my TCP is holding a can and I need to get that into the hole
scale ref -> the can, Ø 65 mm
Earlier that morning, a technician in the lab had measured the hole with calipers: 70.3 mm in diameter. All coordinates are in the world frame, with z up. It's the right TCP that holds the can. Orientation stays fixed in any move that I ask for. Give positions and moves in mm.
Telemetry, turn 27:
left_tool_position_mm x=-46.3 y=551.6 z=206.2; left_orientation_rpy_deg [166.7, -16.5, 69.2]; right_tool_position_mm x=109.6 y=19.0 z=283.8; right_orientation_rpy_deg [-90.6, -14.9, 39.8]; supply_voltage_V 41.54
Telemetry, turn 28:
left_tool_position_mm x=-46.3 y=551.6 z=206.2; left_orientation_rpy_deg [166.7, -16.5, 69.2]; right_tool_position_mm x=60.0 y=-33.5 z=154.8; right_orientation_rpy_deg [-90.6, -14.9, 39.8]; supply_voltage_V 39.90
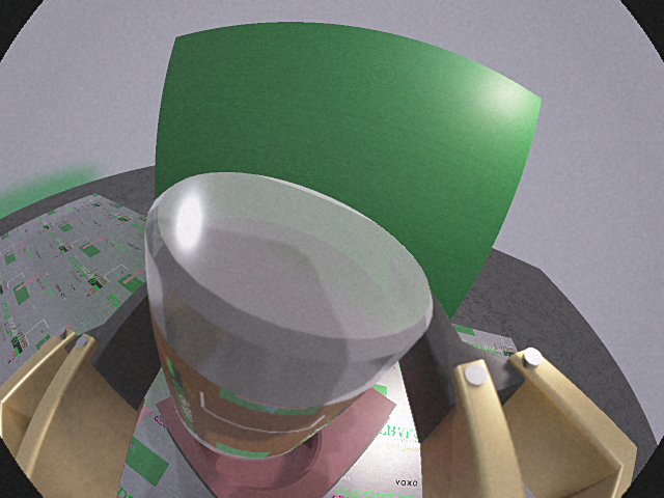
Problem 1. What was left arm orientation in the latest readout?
[166.7, -16.5, 69.2]

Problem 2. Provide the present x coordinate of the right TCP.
60.0 mm

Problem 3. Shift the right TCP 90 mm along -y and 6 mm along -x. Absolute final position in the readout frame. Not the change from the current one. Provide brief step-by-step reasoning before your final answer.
Now at x=60.0 y=-33.5 z=154.8
Move by x=-6.0 y=-90.0 z=0.0
x: 60.0 - 6.0 = 54.0
y: -33.5 - 90.0 = -123.5
z: 154.8 + 0.0 = 154.8
Answer: x=54.0 y=-123.5 z=154.8
